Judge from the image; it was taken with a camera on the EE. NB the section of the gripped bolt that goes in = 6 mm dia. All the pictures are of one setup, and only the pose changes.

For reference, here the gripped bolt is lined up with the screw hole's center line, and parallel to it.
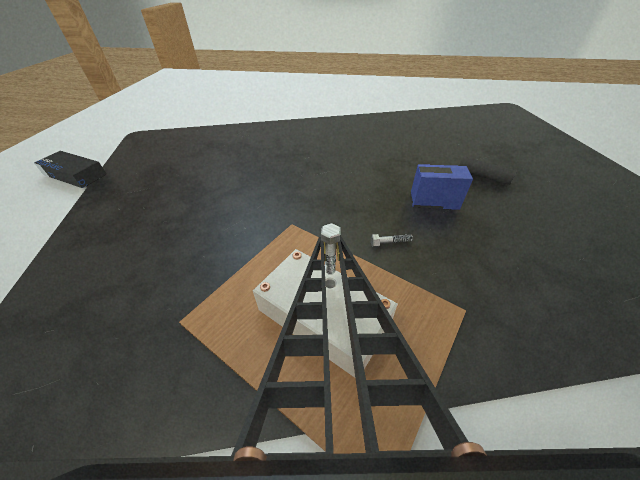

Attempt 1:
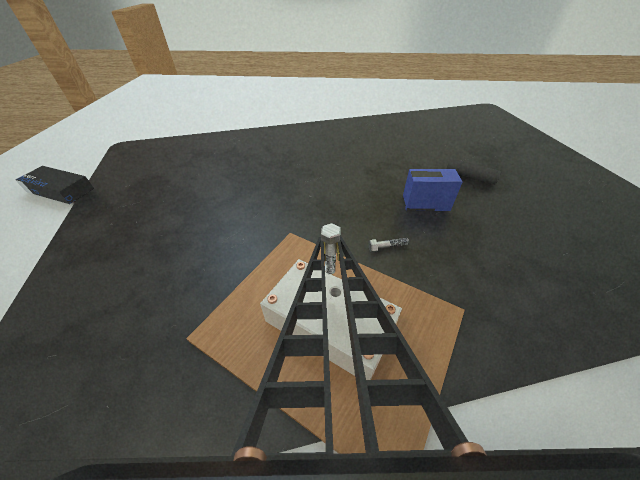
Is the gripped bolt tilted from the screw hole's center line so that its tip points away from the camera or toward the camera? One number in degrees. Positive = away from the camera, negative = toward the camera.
-0.2
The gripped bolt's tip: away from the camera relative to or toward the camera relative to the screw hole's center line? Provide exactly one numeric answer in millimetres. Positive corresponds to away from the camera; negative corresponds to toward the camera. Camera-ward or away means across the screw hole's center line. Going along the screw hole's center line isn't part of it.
1
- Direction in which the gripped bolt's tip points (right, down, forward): [0.02, 0.70, 0.71]

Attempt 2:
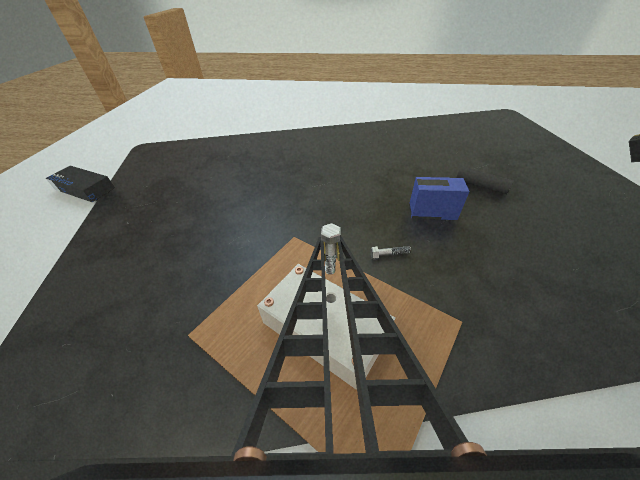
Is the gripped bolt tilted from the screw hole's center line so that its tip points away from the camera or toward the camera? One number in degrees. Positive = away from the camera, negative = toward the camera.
0.0
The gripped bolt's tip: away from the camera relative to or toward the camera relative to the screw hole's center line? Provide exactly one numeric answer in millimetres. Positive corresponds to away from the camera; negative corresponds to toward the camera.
2
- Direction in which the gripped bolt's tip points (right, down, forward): [0.02, 0.70, 0.71]

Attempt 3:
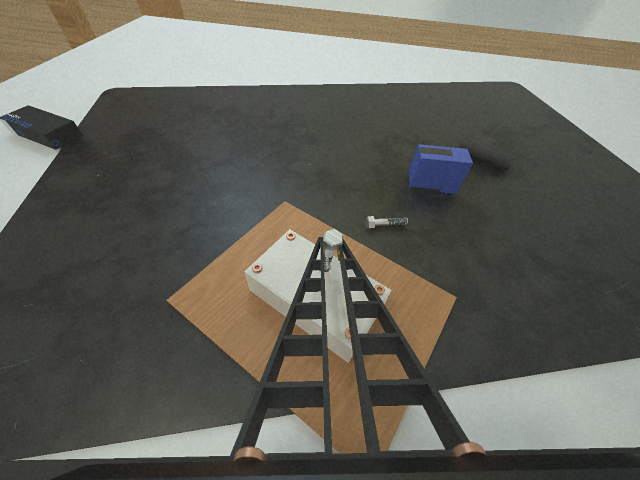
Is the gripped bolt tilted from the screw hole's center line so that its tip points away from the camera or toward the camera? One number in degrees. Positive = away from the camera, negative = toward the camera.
7.3
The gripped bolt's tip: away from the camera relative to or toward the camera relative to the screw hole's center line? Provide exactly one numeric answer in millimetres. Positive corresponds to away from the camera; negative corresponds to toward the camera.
0
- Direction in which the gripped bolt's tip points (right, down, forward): [-0.13, 0.51, 0.85]

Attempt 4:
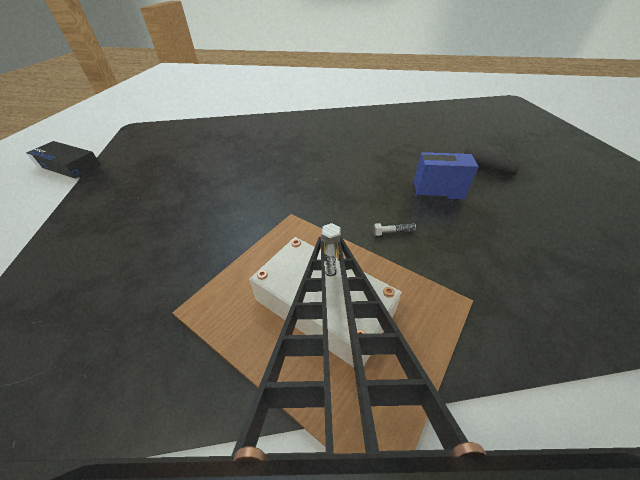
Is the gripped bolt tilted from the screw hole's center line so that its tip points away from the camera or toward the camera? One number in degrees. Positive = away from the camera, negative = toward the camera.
0.0
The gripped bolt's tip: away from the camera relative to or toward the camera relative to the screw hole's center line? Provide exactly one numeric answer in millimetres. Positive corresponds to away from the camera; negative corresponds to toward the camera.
0
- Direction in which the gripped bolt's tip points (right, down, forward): [0.01, 0.70, 0.71]

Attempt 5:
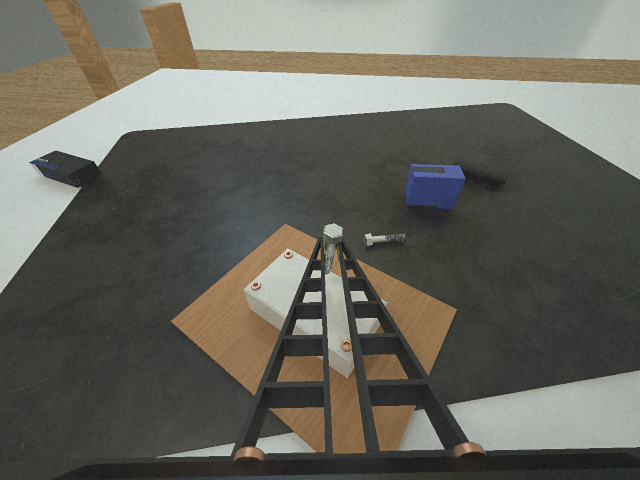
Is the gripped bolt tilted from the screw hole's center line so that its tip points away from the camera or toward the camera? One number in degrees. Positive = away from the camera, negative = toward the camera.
-0.3
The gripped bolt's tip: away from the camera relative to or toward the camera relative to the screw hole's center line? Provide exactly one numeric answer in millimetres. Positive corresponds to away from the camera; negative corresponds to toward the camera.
-1
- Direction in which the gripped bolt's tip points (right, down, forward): [-0.11, 0.70, 0.70]

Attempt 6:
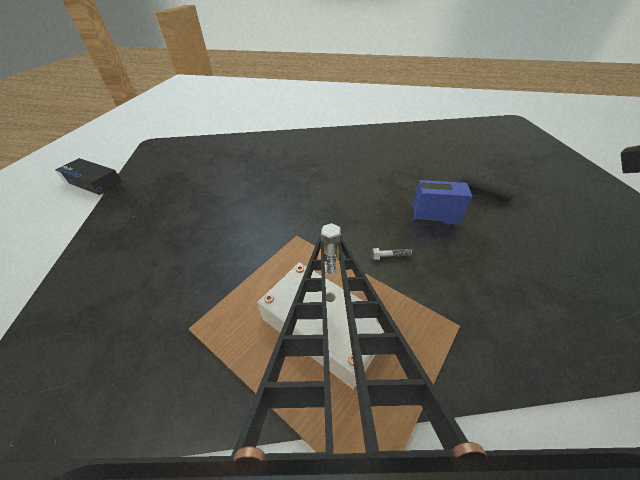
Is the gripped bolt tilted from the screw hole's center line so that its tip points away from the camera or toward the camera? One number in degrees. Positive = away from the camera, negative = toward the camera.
0.0
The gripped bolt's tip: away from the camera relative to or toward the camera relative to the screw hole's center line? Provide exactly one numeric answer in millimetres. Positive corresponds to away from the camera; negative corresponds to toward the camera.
0
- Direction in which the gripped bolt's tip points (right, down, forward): [0.02, 0.70, 0.71]
